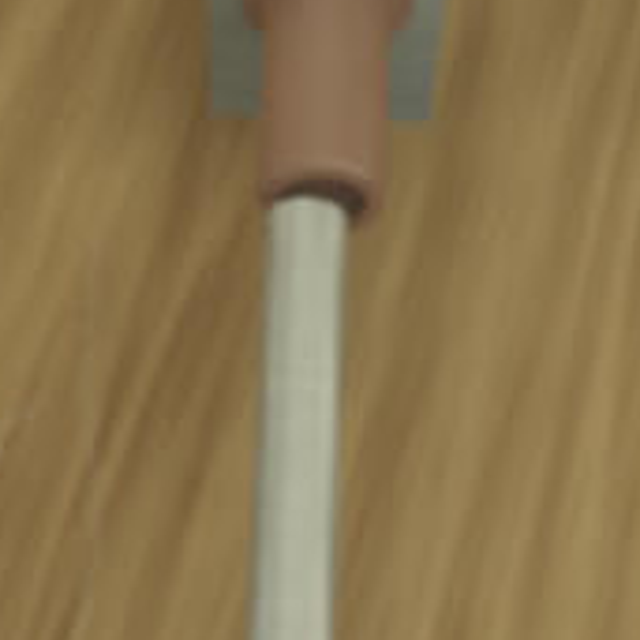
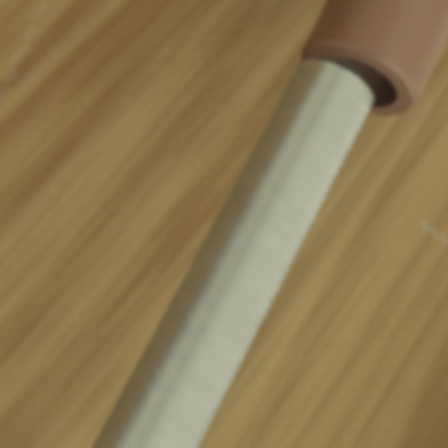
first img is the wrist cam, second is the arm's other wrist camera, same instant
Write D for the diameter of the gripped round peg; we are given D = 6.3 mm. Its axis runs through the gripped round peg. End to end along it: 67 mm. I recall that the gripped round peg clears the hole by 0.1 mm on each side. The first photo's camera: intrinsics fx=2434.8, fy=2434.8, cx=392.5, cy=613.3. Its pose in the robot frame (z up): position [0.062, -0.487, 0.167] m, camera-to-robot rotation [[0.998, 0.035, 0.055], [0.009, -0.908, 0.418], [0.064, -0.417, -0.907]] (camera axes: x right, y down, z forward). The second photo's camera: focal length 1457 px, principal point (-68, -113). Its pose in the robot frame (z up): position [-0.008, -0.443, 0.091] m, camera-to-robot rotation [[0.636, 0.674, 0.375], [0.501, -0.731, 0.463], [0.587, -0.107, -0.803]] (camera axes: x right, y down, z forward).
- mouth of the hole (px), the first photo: (322, 202)
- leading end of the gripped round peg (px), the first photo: (307, 210)
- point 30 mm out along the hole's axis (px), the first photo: (313, 569)
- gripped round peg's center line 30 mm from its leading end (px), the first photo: (292, 584)
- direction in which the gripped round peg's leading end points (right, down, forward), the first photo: [0.02, -0.93, 0.38]
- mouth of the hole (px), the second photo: (356, 81)
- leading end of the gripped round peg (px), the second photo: (339, 75)
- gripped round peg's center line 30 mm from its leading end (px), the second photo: (162, 413)
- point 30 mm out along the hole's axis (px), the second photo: (197, 426)
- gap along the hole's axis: 0.3 mm
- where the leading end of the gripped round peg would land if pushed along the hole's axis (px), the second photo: (341, 73)
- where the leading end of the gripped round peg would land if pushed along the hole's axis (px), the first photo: (307, 207)
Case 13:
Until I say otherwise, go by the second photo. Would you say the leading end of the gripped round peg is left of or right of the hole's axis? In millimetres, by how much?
left, 1.3 mm
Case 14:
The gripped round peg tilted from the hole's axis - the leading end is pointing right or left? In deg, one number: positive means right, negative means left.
2
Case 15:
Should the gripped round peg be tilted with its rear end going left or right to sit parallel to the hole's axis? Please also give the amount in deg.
right, 2°
